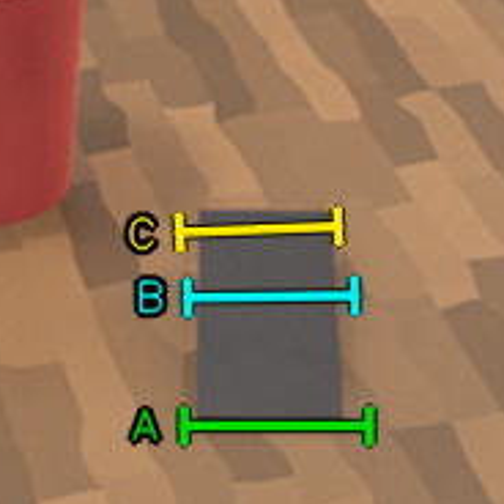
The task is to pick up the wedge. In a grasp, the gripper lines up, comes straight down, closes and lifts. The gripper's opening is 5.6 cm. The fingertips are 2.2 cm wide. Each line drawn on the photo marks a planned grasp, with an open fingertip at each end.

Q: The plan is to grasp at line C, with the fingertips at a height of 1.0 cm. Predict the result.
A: It's held firmly, and lifts cleanly.
